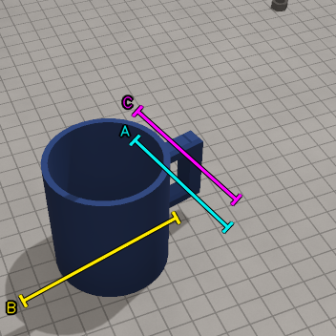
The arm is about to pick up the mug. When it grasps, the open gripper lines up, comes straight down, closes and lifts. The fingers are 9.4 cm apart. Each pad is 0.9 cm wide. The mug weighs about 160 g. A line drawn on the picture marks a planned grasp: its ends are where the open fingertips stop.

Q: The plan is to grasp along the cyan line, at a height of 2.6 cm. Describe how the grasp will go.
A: It's held firmly, and lifts cleanly.
